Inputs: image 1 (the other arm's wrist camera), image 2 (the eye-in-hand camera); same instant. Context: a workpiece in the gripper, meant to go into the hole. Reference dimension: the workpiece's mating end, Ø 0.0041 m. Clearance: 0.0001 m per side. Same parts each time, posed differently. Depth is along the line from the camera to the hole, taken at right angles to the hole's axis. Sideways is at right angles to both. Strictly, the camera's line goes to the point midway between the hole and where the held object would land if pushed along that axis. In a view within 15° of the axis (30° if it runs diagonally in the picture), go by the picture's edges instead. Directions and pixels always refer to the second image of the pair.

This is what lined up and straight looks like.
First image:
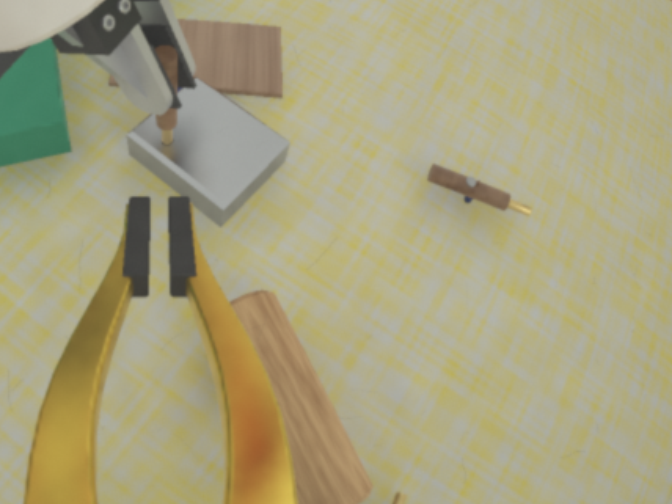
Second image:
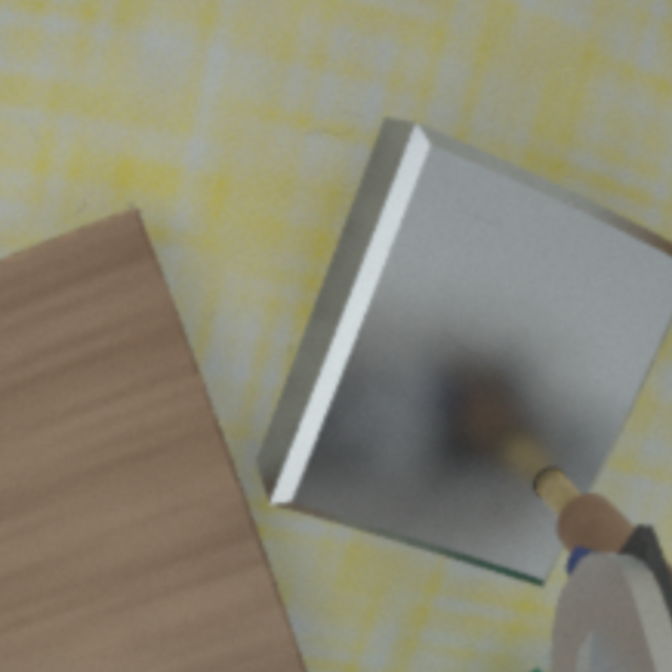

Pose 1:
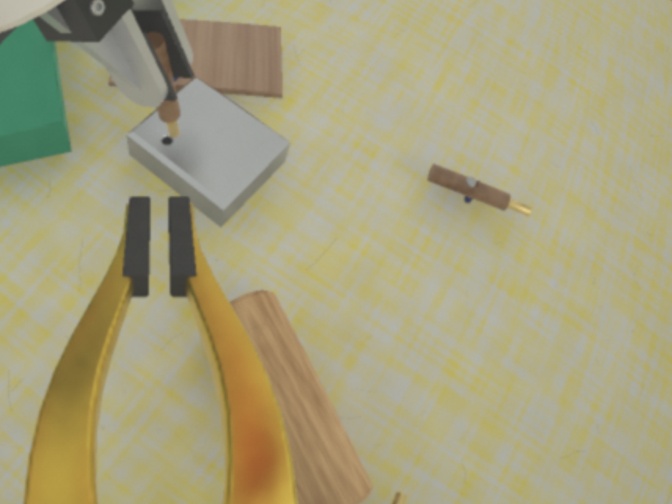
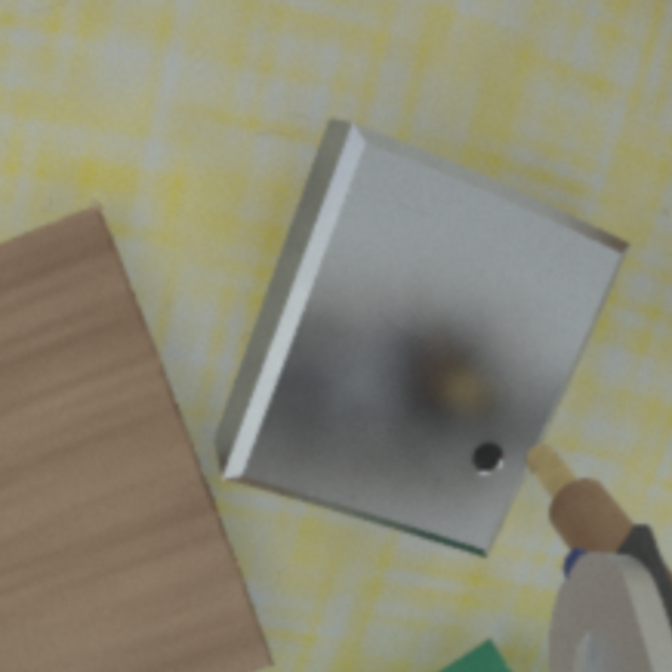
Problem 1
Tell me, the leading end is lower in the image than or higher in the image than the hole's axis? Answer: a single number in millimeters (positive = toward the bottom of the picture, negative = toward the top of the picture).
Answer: -4
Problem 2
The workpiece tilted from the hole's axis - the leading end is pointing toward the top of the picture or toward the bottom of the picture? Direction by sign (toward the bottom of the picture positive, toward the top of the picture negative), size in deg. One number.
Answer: -7

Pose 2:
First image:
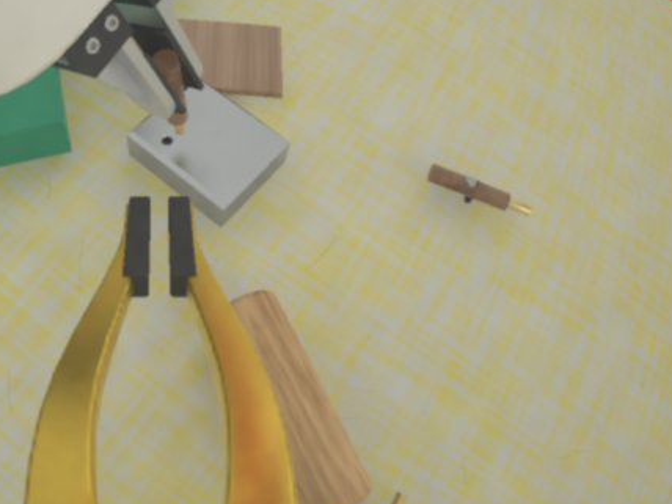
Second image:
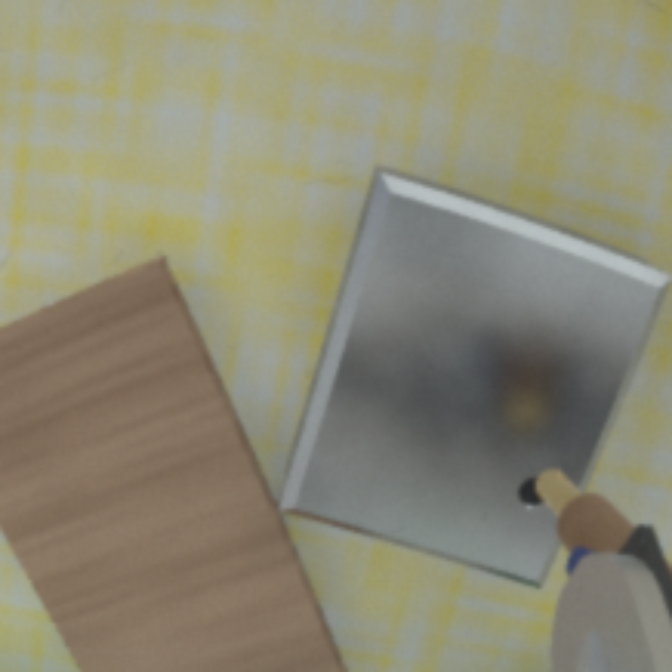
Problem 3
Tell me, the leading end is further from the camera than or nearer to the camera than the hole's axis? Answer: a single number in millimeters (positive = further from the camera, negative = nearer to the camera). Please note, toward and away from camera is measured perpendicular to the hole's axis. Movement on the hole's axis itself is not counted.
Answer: -5

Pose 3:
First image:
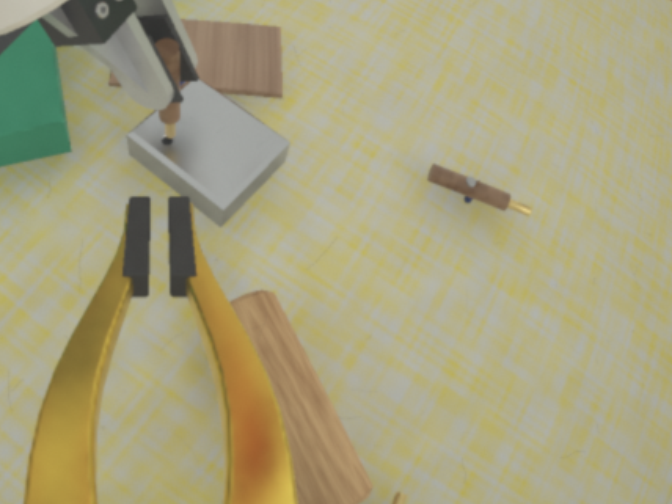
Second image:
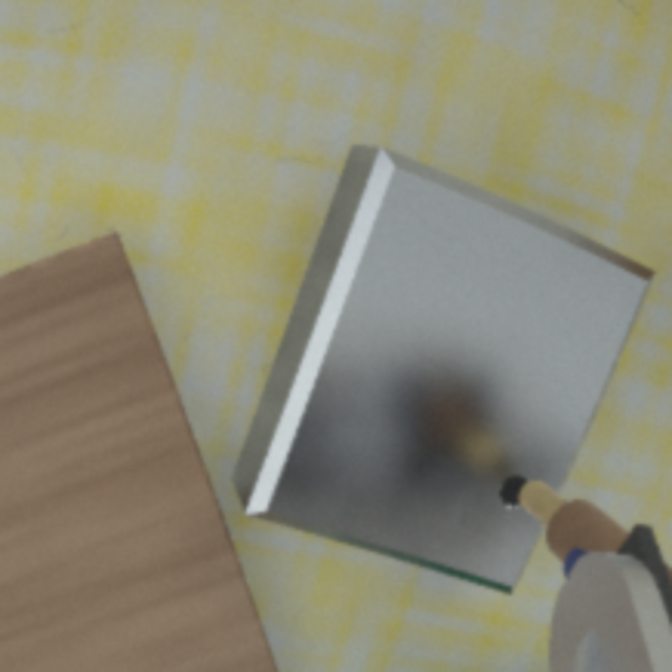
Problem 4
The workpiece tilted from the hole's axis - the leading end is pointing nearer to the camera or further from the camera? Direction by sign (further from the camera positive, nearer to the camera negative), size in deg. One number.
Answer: -2
